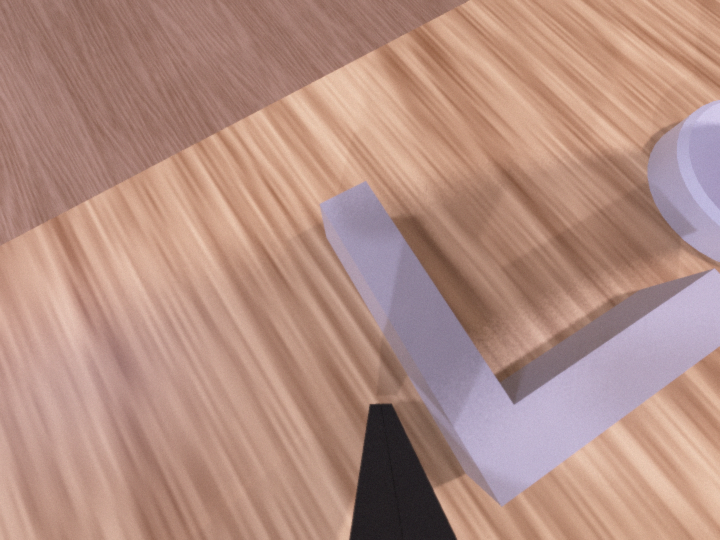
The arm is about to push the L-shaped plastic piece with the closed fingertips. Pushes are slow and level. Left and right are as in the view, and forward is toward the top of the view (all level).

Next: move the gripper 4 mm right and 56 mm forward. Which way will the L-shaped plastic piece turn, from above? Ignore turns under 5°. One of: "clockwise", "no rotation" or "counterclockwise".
clockwise
